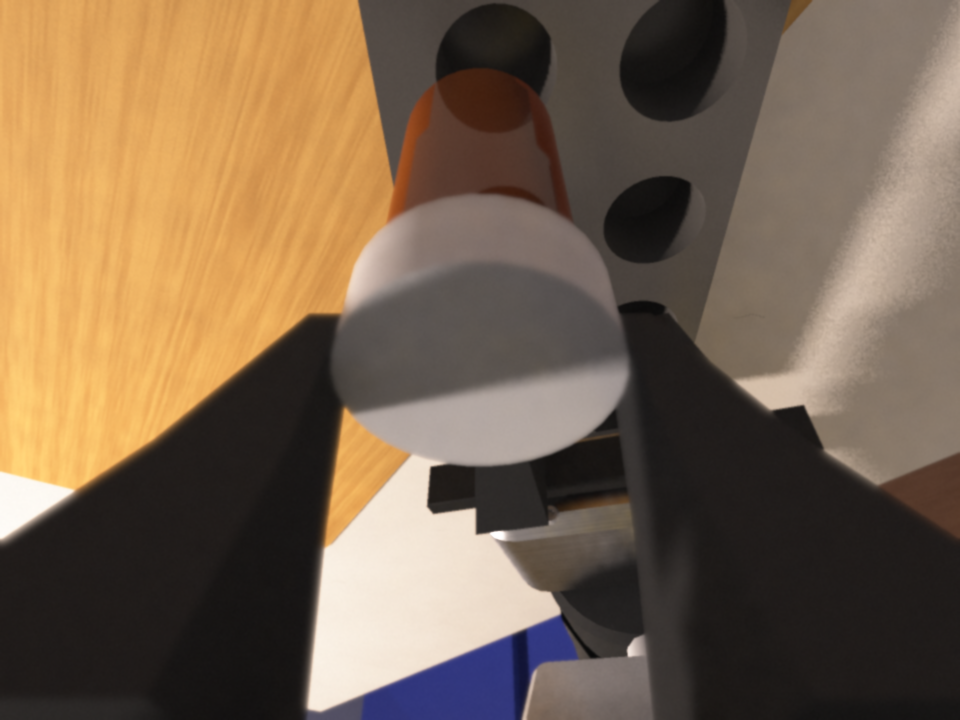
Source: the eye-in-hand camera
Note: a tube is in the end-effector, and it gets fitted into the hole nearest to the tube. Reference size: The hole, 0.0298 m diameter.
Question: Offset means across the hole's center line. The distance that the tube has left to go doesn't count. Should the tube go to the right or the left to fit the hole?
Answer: It should go to the right.
